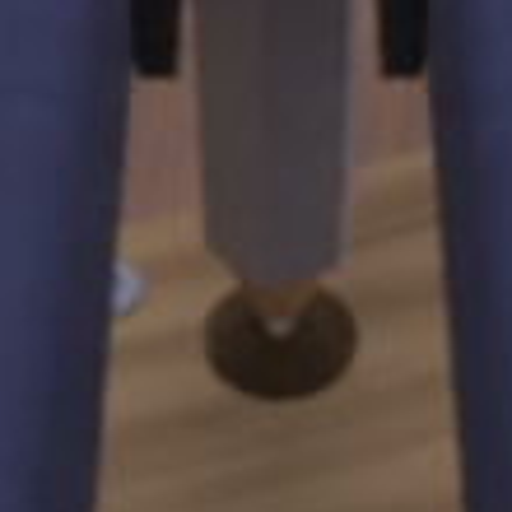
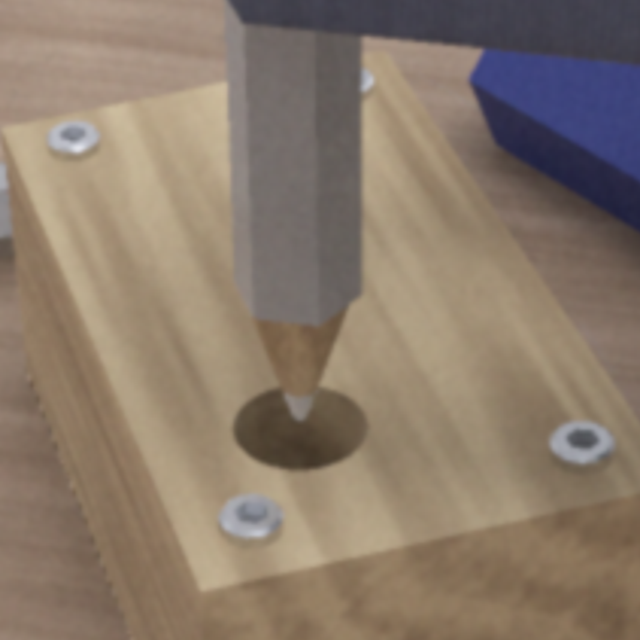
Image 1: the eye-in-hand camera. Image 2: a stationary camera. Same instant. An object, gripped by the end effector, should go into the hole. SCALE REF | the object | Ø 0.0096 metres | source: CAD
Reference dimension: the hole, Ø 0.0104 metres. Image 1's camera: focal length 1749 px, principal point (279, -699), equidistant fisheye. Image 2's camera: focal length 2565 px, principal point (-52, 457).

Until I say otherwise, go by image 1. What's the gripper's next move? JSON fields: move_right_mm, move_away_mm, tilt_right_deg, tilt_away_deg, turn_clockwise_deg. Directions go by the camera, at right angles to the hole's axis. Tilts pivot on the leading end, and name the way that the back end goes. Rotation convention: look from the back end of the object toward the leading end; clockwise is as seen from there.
{"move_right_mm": 0.0, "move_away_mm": 0.0, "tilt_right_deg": 0, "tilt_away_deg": 0, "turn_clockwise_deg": 0}
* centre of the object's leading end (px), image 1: (279, 330)
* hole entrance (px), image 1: (279, 337)
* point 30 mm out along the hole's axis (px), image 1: (280, 52)
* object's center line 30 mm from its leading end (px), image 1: (279, 40)
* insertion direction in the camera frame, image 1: [0.00, 0.92, 0.40]
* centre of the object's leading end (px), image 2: (300, 416)
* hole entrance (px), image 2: (300, 426)
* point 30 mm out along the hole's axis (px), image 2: (292, 94)
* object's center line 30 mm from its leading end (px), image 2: (294, 81)
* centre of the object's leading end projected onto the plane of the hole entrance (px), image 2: (300, 426)
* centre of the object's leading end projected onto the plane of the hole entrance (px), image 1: (279, 338)
